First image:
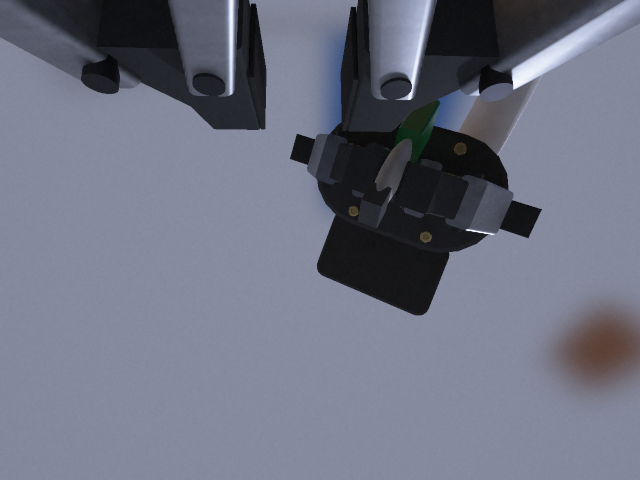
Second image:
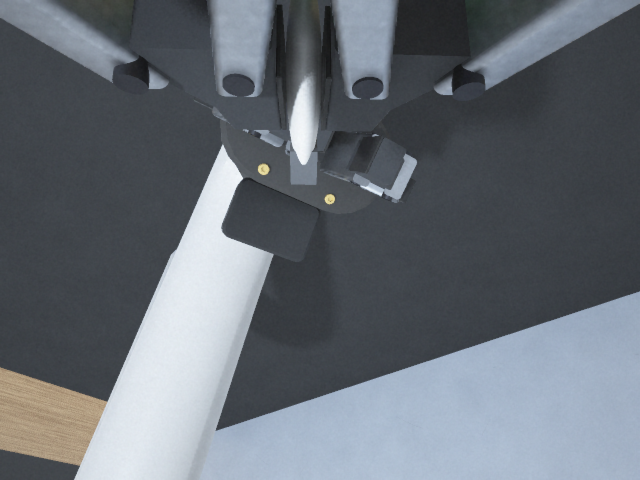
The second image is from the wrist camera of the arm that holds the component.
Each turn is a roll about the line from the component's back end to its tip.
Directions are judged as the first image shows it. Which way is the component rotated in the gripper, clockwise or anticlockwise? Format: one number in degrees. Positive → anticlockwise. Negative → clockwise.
0
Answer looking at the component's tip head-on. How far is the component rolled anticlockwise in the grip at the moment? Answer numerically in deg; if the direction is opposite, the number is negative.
0
